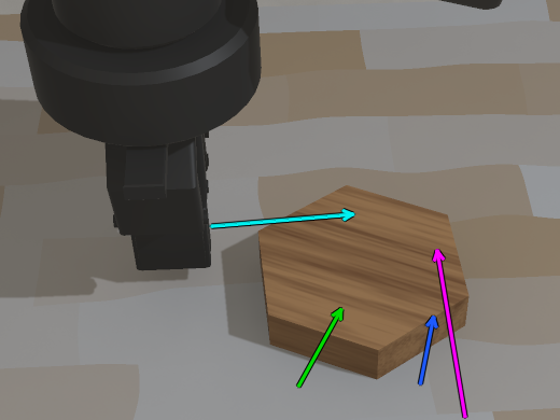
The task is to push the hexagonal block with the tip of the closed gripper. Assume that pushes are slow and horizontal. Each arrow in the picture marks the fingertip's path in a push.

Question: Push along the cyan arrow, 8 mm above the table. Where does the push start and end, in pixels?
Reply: From (211, 226) to (352, 214)

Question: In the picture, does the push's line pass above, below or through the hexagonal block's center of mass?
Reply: Above it

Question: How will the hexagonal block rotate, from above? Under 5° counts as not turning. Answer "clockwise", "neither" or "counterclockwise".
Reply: clockwise
